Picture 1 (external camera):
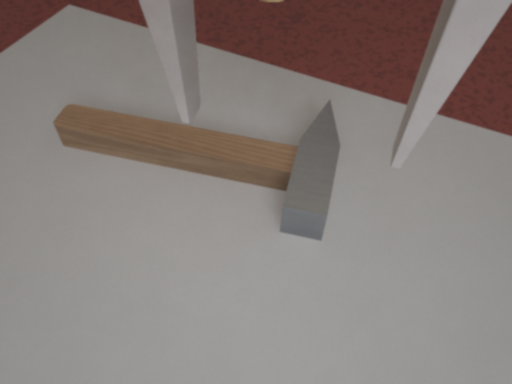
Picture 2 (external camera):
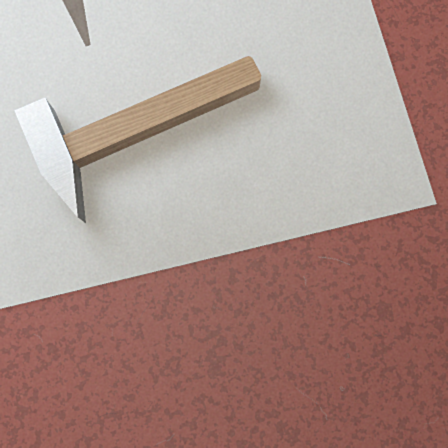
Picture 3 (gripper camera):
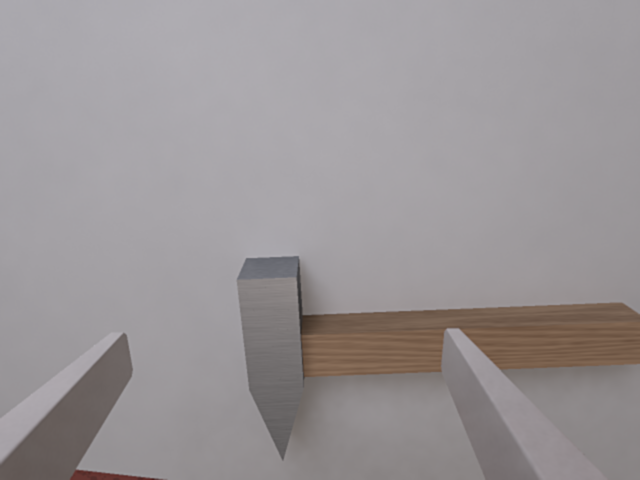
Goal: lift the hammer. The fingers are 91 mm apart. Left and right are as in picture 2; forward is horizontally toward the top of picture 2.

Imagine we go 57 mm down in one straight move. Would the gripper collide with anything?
No.
